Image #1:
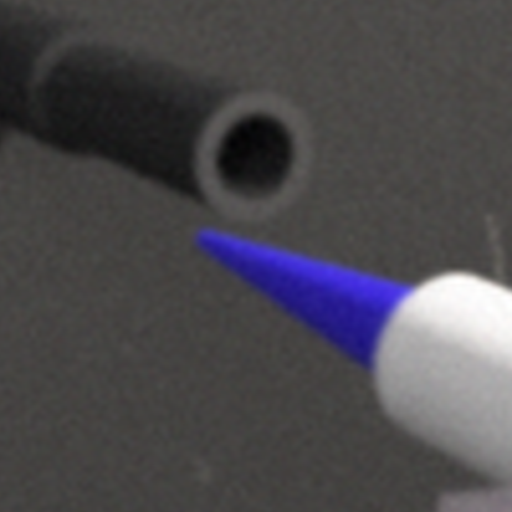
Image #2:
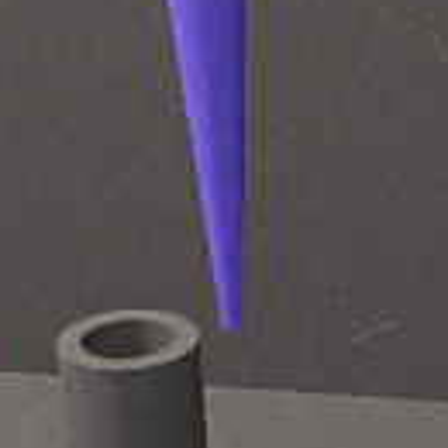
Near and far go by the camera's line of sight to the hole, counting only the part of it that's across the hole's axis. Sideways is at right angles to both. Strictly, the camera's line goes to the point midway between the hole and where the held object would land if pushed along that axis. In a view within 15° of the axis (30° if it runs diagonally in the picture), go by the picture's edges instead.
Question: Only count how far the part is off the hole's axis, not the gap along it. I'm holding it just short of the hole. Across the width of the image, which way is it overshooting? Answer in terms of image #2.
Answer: To the right.
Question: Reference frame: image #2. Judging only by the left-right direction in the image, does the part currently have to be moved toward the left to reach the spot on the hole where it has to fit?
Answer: Yes
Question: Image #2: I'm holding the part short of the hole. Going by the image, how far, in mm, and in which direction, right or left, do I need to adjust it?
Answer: 12.1 mm, left
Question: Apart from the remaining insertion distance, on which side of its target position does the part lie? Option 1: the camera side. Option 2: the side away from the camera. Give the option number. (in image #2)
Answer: 1
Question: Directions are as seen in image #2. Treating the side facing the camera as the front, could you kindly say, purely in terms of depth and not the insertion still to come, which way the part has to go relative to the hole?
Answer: Toward the back
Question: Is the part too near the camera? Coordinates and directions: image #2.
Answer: Yes
